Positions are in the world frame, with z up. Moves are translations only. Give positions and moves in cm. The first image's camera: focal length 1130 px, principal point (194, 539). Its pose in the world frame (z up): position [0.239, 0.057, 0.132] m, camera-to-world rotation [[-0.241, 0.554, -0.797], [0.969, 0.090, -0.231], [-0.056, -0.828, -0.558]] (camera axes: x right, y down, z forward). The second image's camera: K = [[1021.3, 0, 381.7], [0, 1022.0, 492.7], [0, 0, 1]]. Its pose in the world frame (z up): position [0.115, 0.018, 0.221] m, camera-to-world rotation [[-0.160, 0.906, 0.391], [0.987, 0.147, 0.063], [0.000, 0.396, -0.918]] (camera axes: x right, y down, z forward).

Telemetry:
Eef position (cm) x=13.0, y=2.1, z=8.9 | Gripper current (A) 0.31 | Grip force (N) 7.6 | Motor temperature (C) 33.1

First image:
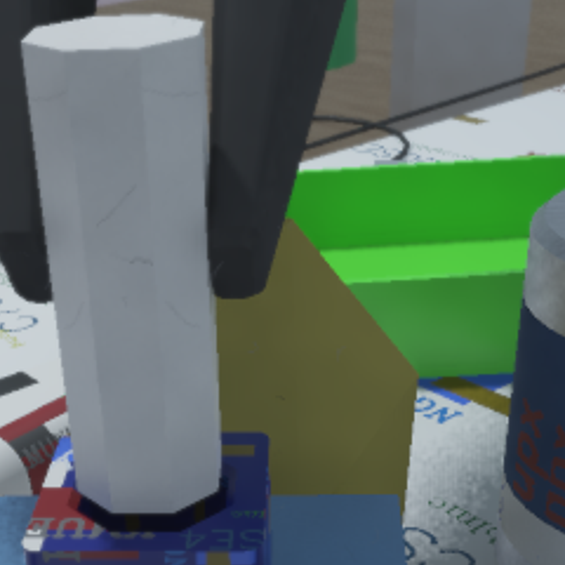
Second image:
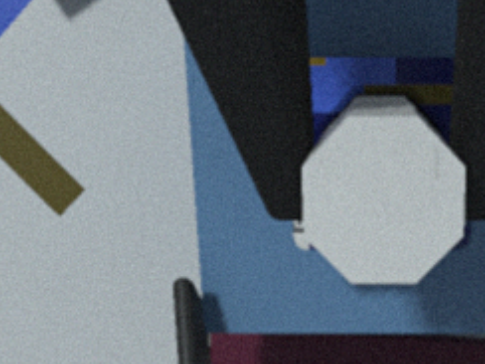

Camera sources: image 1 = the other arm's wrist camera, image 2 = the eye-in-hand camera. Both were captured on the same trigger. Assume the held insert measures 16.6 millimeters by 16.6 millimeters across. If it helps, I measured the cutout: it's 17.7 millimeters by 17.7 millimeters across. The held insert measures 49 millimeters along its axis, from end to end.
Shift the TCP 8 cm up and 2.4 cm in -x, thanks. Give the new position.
x=10.6, y=2.1, z=16.9

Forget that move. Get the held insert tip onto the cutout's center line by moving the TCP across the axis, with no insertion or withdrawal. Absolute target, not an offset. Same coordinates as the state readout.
x=13.0, y=2.1, z=8.9
